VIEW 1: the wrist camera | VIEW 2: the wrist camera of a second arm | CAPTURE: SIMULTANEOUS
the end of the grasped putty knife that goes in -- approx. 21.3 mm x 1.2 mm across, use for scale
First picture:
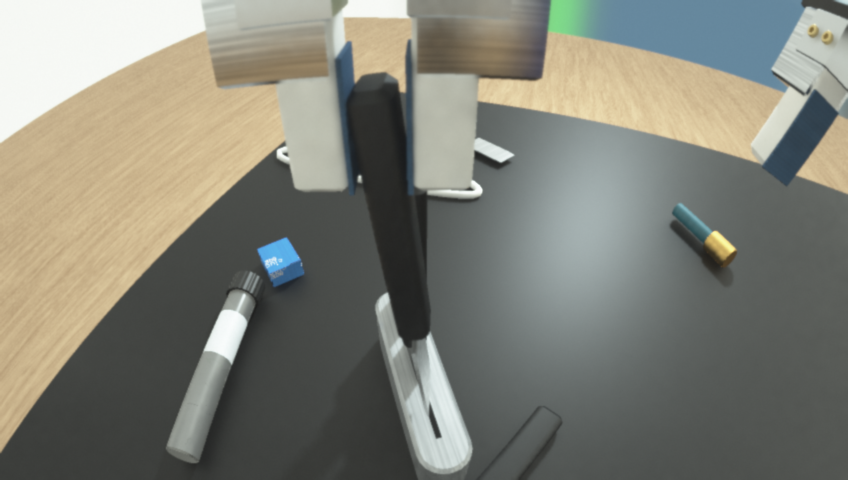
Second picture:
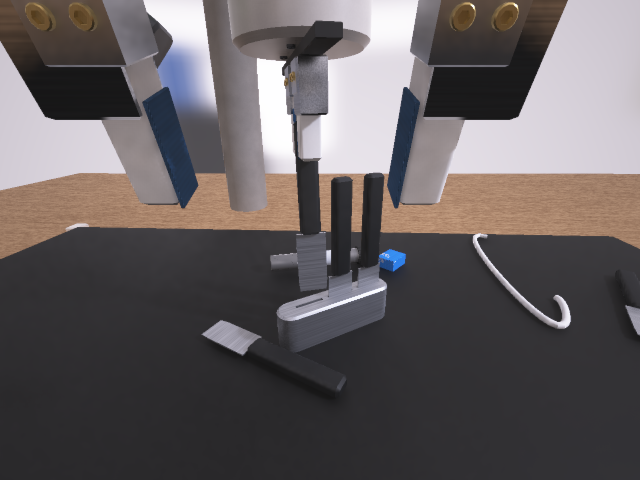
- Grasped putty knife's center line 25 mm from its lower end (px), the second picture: (312, 258)
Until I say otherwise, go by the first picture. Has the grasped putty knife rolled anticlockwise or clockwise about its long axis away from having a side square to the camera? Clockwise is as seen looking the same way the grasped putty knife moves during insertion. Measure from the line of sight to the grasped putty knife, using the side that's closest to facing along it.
Clockwise
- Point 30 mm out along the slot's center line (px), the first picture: (431, 376)
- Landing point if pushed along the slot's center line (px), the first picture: (428, 405)
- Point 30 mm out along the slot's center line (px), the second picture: (308, 268)
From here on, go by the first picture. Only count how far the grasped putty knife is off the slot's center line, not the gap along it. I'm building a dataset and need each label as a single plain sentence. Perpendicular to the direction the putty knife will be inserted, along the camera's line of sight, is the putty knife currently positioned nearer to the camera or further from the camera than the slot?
It is positioned further from the camera.
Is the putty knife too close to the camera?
No.
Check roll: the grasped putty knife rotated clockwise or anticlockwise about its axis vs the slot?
Clockwise
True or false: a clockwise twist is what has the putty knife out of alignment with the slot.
True
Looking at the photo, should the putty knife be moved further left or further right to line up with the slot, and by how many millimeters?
Further right, 1 mm
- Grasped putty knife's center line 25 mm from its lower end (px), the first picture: (422, 358)
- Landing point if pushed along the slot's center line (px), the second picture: (314, 301)
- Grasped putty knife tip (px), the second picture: (313, 289)
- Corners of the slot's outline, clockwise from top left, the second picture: (295, 306), (321, 298), (323, 299), (296, 308)
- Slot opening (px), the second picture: (309, 303)
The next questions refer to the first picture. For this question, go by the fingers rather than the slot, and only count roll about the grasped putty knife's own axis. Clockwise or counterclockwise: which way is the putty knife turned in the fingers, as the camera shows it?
clockwise
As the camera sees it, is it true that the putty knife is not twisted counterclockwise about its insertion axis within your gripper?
Yes
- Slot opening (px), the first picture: (430, 413)
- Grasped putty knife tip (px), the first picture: (428, 393)
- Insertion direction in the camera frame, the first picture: [0.00, 0.76, 0.65]
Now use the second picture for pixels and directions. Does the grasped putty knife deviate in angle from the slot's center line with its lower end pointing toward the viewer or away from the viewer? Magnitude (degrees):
6° toward
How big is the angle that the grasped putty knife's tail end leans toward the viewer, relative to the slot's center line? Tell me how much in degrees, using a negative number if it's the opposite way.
-6
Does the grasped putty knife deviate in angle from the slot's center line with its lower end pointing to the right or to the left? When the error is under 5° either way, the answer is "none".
none
